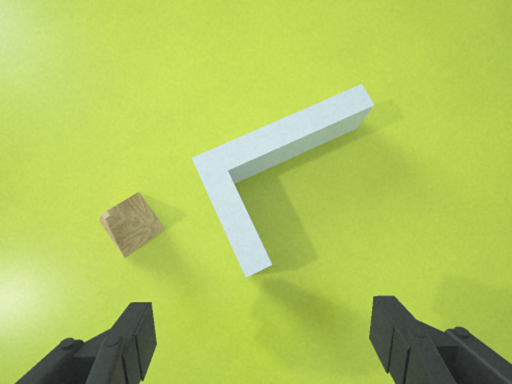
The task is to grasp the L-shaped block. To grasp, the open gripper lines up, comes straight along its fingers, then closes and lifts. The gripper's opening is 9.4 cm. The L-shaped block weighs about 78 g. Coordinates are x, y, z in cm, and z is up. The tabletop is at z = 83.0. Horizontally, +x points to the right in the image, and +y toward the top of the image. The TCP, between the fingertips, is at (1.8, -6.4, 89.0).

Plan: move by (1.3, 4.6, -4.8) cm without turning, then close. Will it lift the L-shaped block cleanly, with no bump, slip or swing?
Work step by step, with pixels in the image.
Open fingertips: (204, 230) and (358, 226)
Their height above the table: 1.1 cm
Way in: clear.
The fingers overlap it by 3.1 cm from their tips.
Width at the pads: 3.2 cm
Once gripped, the pads press on it head-on.
Weight: about 78 g
Center of mass: (267, 169)
The pads can hold that.
Answer: Yes

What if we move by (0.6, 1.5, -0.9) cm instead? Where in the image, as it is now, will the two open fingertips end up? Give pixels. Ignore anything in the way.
(174, 286) and (373, 281)

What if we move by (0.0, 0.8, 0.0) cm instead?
(156, 303) and (369, 297)
